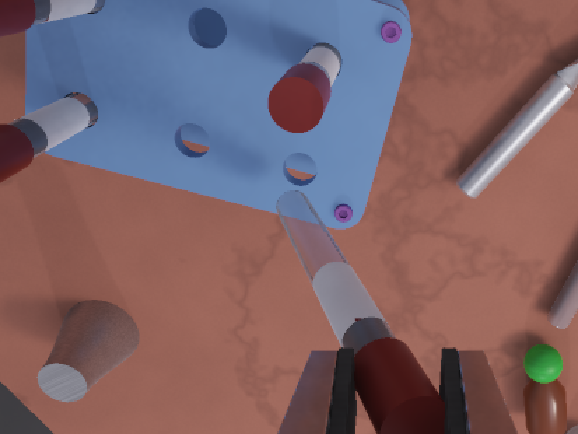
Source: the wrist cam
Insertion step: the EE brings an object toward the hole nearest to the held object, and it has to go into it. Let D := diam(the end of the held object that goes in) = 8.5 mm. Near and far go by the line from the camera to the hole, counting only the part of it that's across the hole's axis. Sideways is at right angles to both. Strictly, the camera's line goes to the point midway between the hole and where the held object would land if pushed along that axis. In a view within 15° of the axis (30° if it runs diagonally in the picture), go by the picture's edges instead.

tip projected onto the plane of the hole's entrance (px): (301, 183)
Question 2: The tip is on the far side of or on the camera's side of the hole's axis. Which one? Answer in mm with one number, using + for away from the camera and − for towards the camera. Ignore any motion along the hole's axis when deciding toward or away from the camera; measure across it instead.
3
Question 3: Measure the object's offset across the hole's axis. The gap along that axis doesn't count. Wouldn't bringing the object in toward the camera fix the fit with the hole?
Yes
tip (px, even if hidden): (292, 205)
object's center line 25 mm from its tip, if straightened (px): (274, 248)
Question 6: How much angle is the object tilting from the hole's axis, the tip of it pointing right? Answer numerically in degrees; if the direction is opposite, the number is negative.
-18
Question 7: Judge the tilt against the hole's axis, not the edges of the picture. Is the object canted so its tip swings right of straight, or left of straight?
Left
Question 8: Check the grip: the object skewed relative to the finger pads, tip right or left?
left
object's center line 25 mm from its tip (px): (314, 245)
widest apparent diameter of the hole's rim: 35 px
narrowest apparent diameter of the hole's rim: 32 px
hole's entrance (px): (299, 169)
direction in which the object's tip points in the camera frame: [-0.34, -0.43, 0.84]
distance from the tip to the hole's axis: 4 mm
